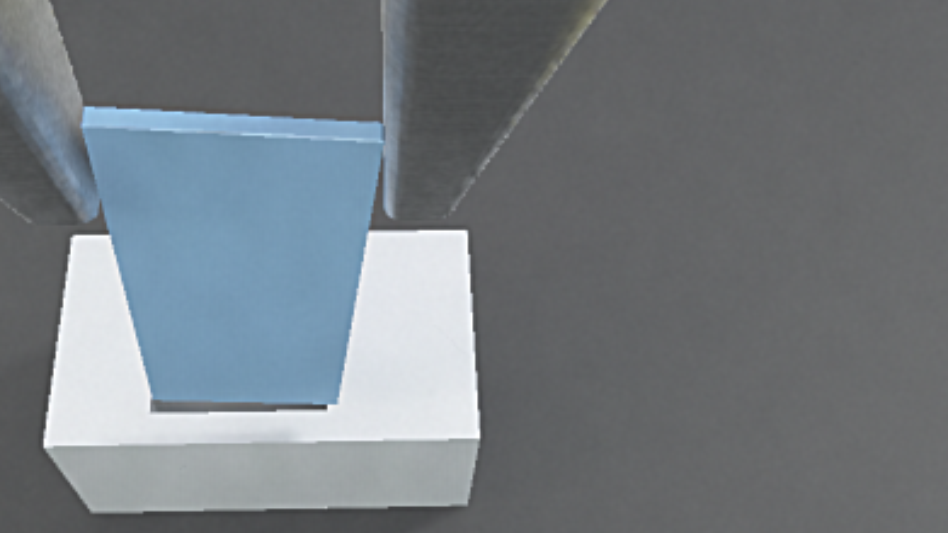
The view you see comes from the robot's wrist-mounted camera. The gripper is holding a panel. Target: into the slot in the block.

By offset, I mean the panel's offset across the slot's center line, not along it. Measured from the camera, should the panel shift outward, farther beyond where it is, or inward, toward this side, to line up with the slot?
Outward
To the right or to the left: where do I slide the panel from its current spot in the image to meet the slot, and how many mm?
To the left, 1.6 mm
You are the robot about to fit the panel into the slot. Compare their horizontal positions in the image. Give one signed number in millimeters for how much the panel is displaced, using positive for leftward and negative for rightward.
-1.6 mm
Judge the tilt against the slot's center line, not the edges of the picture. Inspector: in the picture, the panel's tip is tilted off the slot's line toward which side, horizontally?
Left
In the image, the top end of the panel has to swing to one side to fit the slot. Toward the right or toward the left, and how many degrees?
Toward the left, 4.7°
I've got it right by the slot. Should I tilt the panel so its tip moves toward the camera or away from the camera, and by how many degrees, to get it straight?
Tip toward the camera, 5.8°
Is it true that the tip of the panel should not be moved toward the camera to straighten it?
No
